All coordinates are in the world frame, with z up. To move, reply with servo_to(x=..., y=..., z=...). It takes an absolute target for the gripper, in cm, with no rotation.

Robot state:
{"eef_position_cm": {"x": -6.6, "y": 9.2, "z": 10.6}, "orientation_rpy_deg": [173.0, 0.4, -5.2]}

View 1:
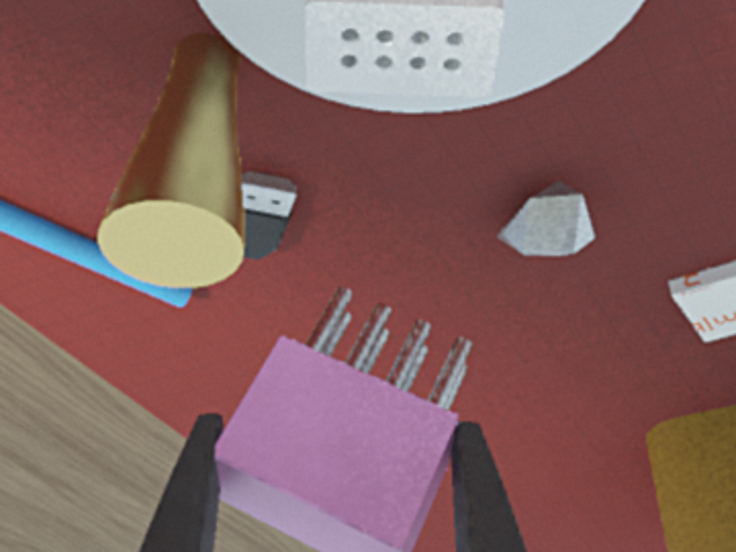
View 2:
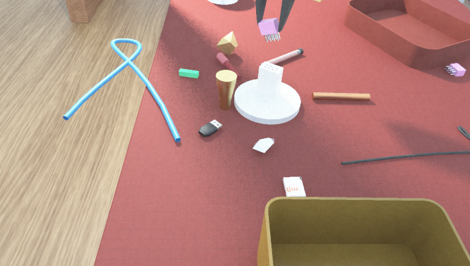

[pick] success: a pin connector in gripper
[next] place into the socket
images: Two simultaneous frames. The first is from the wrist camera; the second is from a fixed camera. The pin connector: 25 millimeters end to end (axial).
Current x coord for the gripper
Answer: -6.6 cm
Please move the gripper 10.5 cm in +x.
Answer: servo_to(x=3.9, y=9.2, z=10.6)
